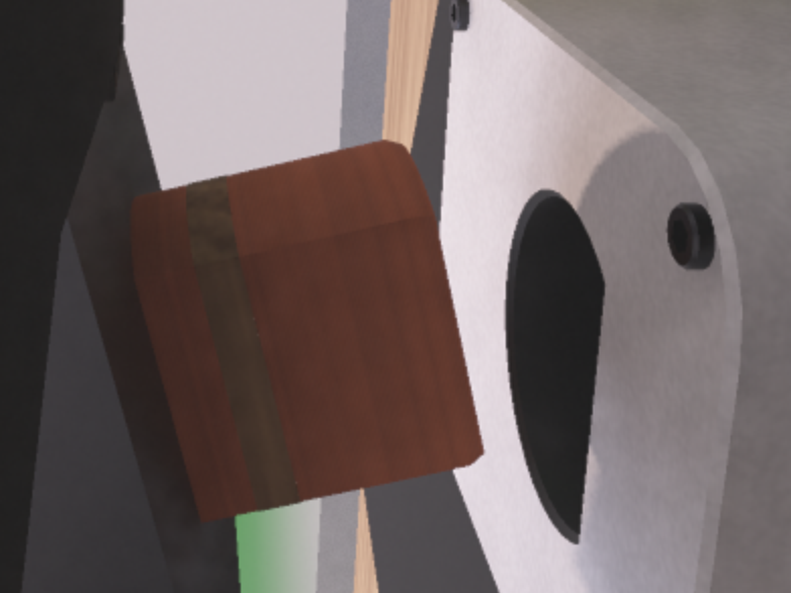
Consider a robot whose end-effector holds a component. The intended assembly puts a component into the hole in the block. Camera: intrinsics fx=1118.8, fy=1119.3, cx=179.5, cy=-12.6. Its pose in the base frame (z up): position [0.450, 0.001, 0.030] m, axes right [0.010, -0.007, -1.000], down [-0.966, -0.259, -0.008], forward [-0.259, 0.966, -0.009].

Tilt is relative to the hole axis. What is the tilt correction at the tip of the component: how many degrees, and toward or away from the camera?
7° away from the camera
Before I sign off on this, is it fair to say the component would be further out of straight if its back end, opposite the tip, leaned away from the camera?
Yes
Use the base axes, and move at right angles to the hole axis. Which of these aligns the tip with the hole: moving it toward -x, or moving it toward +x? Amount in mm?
-x, 6.7 mm
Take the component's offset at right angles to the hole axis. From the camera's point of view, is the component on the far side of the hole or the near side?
The near side
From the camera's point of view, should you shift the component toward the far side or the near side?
The far side
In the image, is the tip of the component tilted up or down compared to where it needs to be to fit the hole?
up
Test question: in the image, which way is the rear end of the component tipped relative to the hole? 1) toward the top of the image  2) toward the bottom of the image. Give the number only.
2
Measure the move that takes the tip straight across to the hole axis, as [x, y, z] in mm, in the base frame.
[-6.7, 0.4, 0.0]
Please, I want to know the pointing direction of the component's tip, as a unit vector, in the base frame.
[0.25, 0.00, -0.97]
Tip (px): [439, 292]
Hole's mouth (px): [555, 358]
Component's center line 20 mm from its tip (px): [217, 342]
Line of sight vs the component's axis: 84°
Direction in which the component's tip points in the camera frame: [0.97, -0.23, -0.05]
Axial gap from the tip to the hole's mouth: 10.9 mm
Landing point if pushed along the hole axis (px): [564, 293]
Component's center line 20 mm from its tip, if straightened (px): [211, 291]
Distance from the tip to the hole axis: 6.8 mm
